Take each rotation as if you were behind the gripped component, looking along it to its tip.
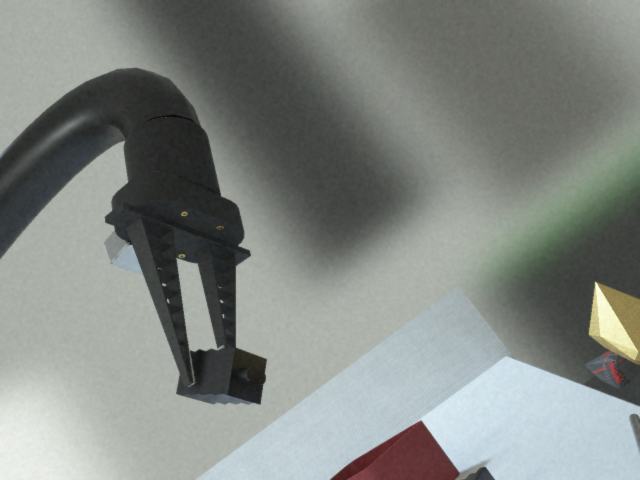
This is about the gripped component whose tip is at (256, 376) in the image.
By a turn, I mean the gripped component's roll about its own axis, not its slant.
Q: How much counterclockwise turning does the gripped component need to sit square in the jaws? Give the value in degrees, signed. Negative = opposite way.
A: -5
